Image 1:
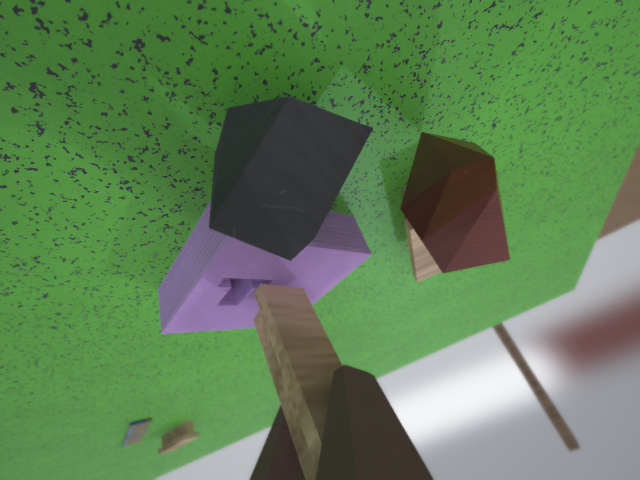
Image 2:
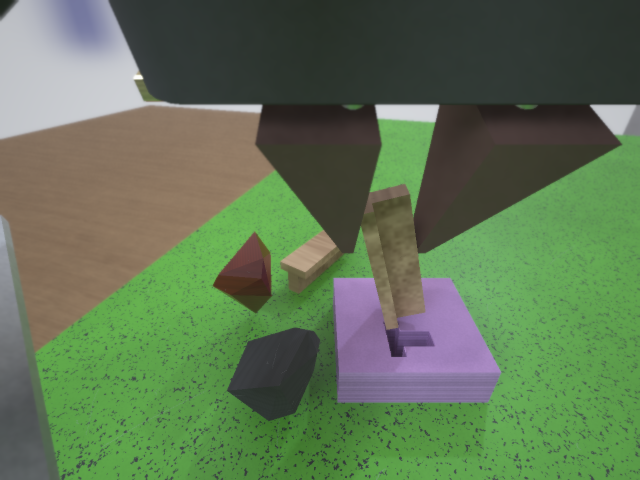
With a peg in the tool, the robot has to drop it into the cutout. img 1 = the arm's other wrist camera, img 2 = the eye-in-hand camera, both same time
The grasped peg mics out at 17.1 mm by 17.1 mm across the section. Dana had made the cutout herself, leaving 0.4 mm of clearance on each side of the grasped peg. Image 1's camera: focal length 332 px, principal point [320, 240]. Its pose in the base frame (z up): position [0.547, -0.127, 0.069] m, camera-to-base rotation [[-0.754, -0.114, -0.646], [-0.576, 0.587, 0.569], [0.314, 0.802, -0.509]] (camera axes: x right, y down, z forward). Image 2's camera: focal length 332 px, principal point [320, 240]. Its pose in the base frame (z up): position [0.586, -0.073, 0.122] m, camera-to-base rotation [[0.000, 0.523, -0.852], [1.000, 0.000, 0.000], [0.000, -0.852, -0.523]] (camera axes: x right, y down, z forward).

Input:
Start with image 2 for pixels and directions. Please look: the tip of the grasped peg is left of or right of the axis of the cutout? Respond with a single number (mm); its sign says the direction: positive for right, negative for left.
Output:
-4.7

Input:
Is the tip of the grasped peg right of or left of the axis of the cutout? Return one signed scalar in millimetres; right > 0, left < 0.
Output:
-4.7

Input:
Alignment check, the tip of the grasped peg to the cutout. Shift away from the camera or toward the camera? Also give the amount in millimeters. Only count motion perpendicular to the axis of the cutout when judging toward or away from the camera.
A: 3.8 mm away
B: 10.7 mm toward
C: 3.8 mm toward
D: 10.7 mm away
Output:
B

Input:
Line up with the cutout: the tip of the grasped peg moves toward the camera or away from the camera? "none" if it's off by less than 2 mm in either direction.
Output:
Toward

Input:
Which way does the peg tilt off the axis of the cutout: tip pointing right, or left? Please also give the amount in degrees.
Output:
Right, 13°

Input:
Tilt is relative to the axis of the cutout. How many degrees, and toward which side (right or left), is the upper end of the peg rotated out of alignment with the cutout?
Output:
13° to the left

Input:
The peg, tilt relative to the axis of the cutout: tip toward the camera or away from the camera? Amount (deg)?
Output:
Away, 10°

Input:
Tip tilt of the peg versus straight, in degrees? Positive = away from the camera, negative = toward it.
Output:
+10°
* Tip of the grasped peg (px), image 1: [272, 303]
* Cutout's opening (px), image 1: [238, 293]
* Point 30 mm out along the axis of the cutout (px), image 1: [258, 384]
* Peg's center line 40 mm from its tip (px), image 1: [315, 414]
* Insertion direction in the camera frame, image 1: [-0.31, -0.80, 0.51]
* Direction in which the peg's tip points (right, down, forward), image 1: [-0.39, -0.60, 0.70]
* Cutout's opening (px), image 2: [409, 338]
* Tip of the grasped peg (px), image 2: [403, 309]
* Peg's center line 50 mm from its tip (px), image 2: [384, 213]
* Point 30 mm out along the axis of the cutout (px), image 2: [421, 279]
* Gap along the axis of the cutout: 4.4 mm
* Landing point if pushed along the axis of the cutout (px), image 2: [401, 317]
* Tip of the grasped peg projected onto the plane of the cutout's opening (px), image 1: [269, 292]
